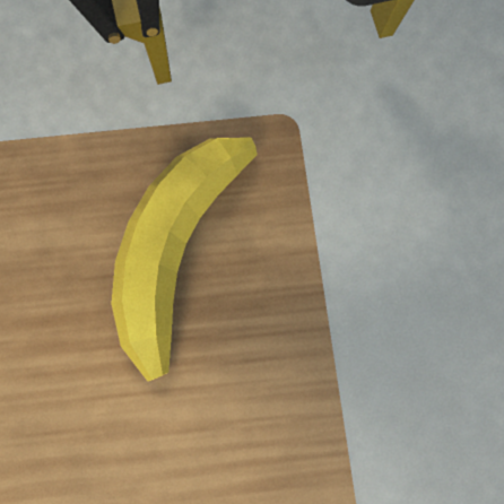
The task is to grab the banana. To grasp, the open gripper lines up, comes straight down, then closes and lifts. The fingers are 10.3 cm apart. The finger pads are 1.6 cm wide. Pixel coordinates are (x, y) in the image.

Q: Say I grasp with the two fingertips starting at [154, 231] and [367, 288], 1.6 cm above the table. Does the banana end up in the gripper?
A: No.
